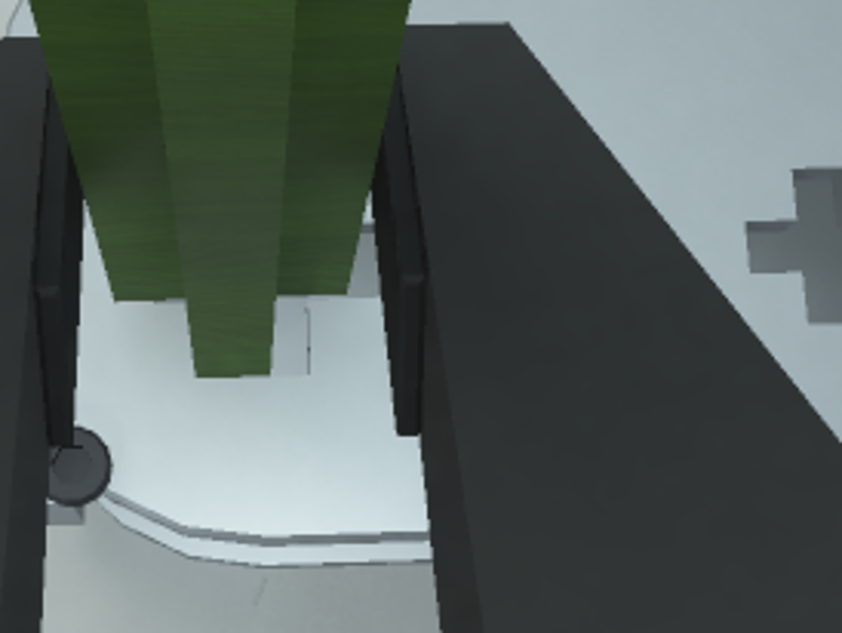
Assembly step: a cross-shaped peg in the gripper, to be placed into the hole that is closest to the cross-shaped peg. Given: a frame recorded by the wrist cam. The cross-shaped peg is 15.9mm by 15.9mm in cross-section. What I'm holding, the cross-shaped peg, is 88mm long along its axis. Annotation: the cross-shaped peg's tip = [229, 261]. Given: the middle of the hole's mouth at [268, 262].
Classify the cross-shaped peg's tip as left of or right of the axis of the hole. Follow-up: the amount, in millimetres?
3 mm left
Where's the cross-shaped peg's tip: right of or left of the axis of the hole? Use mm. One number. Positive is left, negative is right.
3
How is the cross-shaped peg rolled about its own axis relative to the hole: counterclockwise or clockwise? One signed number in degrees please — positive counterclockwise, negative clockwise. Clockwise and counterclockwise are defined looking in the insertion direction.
0.0
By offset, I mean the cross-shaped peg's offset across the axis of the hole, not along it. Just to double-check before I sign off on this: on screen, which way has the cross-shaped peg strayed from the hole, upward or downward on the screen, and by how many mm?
Downward, 1 mm
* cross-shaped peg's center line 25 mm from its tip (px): [226, 177]
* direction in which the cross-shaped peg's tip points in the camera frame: [-0.01, 0.31, 0.95]
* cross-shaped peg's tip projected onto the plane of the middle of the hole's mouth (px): [230, 280]
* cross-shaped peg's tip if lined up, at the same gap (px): [269, 242]
